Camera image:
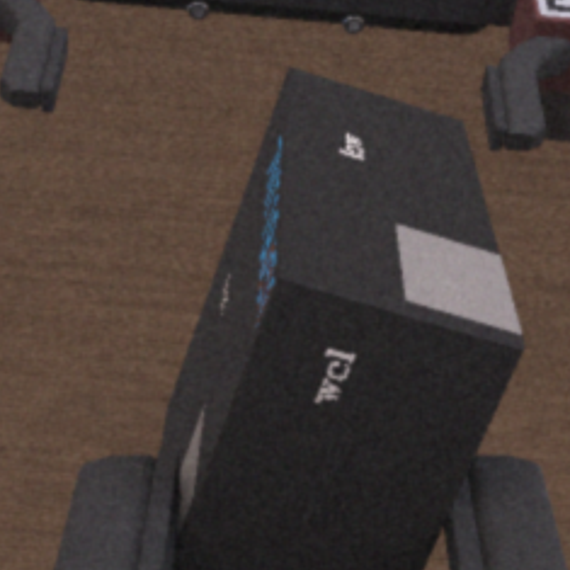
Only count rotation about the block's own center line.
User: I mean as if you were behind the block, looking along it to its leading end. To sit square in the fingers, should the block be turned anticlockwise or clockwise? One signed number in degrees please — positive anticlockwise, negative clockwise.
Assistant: 19
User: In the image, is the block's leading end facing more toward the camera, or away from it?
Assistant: Away
